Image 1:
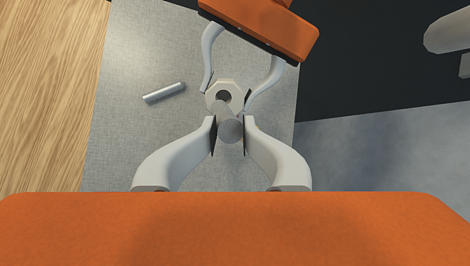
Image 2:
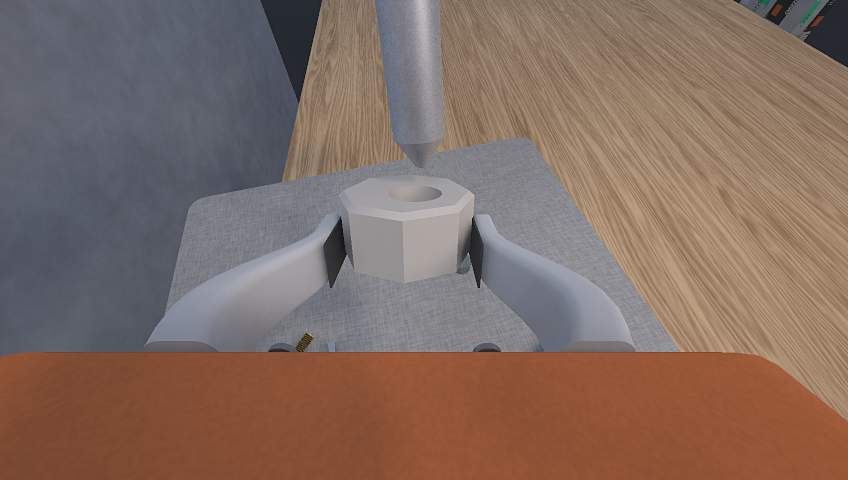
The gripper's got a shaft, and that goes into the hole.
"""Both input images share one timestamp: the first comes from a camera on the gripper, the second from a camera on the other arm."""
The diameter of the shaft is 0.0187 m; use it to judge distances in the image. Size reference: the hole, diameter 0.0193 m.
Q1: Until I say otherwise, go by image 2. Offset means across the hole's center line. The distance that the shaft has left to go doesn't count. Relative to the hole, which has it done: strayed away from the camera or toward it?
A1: away
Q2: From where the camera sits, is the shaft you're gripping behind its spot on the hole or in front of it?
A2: Behind
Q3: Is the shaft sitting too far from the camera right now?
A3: Yes
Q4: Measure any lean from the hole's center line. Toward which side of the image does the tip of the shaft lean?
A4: Right
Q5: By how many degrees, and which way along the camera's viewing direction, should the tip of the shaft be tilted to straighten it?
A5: 8° toward the camera
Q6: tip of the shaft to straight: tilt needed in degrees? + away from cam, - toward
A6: -8°
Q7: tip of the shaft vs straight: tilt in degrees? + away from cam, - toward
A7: +8°
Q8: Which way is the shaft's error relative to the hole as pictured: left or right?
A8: Right
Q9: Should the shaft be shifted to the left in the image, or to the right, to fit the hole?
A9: It should be shifted to the left.
